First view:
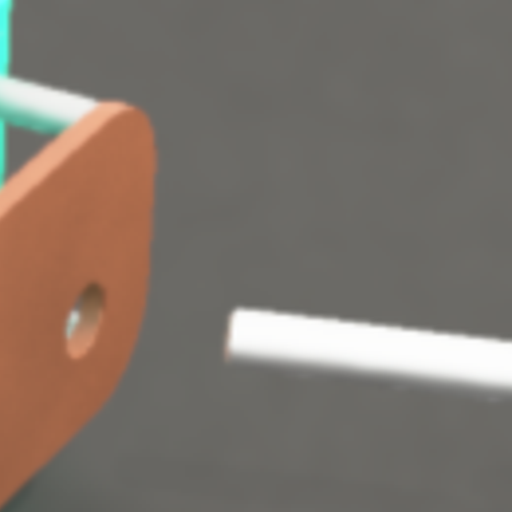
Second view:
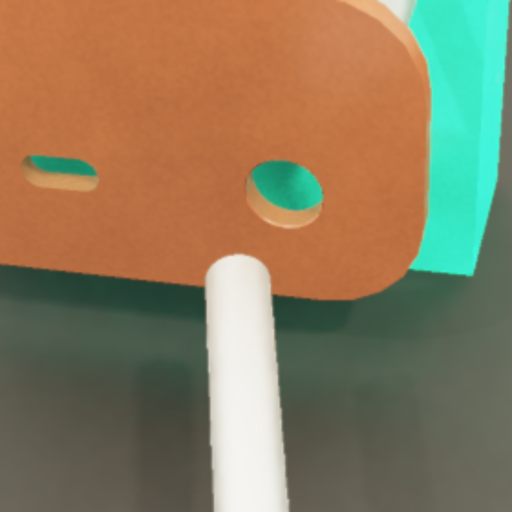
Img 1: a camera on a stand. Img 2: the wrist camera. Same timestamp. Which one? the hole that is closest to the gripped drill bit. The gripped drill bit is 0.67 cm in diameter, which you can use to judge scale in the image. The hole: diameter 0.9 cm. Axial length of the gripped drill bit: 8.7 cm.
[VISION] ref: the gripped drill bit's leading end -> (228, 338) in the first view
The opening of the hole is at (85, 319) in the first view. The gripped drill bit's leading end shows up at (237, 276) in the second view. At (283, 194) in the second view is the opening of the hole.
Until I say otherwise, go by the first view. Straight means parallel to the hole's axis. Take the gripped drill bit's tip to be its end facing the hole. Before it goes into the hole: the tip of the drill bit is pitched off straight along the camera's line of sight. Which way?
Toward the lens
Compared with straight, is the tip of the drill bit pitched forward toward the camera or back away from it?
The tip is pitched forward toward the camera.
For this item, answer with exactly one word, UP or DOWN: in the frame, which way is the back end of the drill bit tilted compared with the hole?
UP
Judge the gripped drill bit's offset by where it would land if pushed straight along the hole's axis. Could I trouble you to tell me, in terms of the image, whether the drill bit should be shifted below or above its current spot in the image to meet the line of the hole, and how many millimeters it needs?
Below, 3 mm
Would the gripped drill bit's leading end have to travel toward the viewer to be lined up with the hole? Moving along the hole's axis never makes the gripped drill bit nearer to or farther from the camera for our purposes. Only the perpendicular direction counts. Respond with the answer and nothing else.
no
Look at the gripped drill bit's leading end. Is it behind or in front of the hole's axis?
in front
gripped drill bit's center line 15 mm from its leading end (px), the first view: (359, 354)
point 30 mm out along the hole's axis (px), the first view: (319, 388)
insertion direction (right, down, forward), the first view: [-0.83, -0.32, 0.45]
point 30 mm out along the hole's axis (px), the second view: (213, 374)
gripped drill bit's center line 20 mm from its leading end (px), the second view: (245, 412)
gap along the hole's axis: 19 mm
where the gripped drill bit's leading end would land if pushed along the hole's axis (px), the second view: (279, 170)
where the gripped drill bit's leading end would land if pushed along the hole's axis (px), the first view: (85, 296)
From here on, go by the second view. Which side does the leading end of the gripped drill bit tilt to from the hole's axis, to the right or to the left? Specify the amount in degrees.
16° left
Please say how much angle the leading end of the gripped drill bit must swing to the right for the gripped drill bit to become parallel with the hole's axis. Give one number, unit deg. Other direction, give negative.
16
